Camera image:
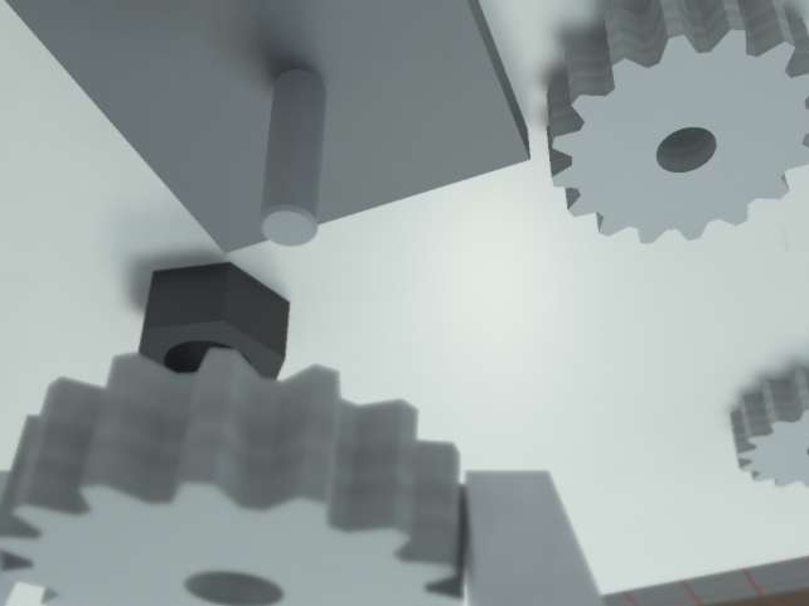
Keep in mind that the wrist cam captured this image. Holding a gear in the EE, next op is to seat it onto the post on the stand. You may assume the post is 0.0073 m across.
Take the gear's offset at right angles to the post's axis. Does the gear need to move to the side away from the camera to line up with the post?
Yes

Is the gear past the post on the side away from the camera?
No
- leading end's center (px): x=251, y=476
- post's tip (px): x=288, y=229
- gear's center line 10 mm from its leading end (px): x=235, y=581
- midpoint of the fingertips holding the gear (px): x=249, y=496
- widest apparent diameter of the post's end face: 51 px
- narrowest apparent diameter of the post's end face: 35 px
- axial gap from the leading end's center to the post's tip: 41.1 mm
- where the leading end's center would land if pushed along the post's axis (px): x=283, y=148
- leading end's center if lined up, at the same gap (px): x=260, y=535
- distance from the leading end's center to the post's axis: 12.7 mm
